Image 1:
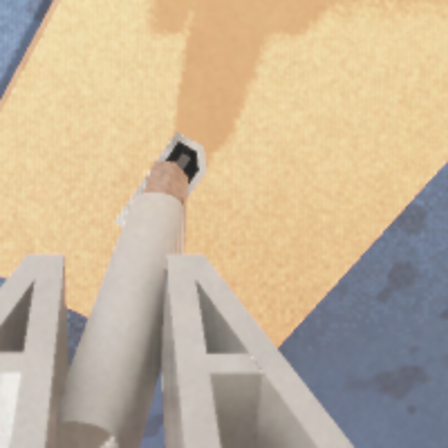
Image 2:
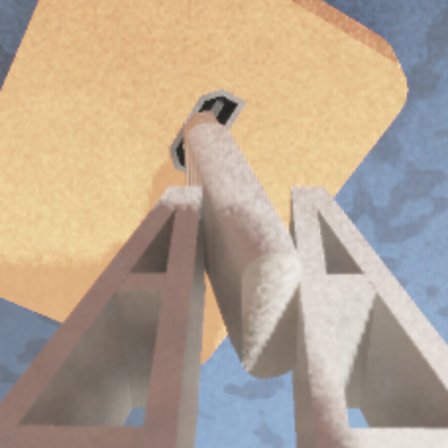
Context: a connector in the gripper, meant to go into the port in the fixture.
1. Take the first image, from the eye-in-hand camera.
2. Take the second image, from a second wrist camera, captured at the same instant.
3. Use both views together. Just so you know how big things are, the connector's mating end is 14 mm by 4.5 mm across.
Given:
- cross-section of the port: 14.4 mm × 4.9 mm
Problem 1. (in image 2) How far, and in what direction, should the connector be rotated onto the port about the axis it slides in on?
30 degrees clockwise
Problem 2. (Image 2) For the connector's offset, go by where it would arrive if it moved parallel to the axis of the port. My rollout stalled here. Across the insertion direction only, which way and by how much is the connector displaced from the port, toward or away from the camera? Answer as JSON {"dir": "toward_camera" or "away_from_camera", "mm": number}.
{"dir": "away_from_camera", "mm": 0.8}
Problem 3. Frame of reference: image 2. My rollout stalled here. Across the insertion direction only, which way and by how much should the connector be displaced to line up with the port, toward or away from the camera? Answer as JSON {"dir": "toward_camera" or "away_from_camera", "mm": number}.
{"dir": "toward_camera", "mm": 0.8}
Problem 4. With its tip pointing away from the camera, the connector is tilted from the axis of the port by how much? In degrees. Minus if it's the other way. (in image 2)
8
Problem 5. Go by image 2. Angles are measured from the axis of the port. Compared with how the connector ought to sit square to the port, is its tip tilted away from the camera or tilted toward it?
Away from the camera
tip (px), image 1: (170, 205)
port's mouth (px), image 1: (165, 189)
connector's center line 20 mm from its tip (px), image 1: (140, 302)
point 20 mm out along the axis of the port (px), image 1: (172, 266)
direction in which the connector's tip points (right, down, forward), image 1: [0.24, -0.66, 0.71]
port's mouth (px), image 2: (203, 132)
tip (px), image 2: (199, 155)
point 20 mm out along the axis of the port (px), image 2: (196, 198)
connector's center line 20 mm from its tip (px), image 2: (224, 211)
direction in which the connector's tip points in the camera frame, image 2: [-0.20, -0.47, 0.86]
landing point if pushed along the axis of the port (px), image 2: (200, 136)
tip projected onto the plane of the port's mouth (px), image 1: (168, 184)
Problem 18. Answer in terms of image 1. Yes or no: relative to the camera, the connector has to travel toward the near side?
No
